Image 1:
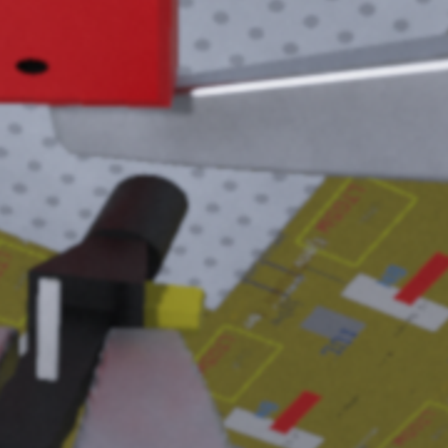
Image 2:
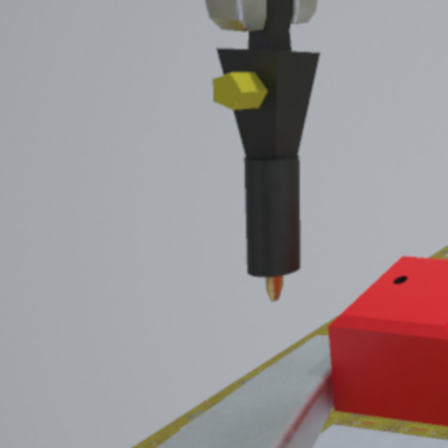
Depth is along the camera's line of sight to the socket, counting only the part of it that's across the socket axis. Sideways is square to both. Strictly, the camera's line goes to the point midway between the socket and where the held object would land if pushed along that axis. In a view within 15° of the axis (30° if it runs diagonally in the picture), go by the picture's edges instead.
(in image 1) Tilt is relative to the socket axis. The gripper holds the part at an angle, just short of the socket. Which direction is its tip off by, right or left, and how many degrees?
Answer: Right, 6.4 degrees

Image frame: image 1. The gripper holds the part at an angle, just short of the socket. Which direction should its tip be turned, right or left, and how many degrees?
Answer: Left, 6.4 degrees

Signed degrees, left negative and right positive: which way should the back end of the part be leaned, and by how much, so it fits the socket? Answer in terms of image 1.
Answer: +6.4°

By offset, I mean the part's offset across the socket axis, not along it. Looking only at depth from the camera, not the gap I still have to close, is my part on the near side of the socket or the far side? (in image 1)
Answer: It's on the far side.

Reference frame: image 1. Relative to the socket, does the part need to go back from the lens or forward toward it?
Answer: Forward toward the lens, 8.7 mm.

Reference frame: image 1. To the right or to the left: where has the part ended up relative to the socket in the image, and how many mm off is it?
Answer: To the right, 19.1 mm

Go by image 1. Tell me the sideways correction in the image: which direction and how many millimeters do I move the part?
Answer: Left, 19.1 mm
